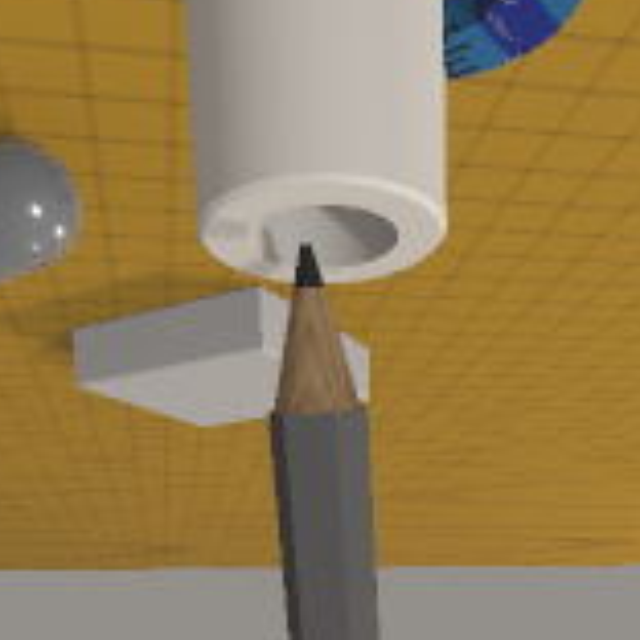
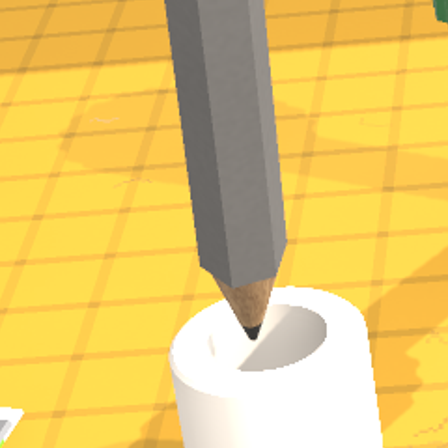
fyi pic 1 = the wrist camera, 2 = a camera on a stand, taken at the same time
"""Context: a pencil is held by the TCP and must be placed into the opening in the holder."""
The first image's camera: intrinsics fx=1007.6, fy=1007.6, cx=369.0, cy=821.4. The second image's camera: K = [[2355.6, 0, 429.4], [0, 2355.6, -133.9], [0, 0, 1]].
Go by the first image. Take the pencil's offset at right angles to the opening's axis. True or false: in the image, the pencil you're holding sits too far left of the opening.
True

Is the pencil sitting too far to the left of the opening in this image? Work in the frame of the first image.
Yes

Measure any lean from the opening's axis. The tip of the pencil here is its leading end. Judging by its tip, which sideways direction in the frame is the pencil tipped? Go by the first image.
Left

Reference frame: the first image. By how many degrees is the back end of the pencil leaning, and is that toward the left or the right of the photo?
2°, toward the right.

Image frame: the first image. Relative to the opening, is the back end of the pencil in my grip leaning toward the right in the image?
Yes

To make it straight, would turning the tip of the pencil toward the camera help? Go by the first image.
No

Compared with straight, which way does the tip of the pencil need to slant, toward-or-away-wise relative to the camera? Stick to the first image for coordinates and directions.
Away from the camera

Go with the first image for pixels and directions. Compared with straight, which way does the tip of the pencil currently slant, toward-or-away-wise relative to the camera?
Toward the camera
